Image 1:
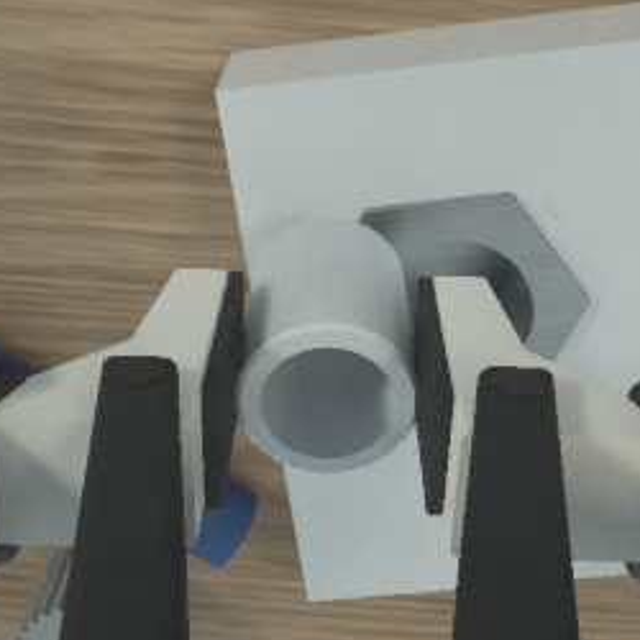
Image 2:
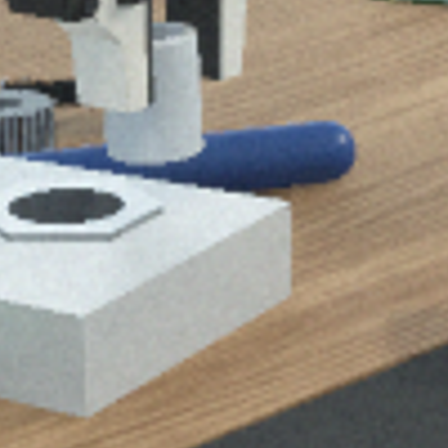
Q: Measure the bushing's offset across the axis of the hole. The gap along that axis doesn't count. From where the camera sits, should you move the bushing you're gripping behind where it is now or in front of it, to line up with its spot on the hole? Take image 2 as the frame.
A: In front

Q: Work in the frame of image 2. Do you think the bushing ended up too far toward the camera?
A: No

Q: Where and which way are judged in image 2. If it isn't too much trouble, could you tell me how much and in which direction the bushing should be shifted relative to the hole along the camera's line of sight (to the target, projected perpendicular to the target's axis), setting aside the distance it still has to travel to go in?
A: 6.6 mm toward the camera

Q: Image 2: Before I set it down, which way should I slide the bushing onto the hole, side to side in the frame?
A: Left

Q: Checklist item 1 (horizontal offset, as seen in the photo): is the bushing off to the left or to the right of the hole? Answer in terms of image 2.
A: Right
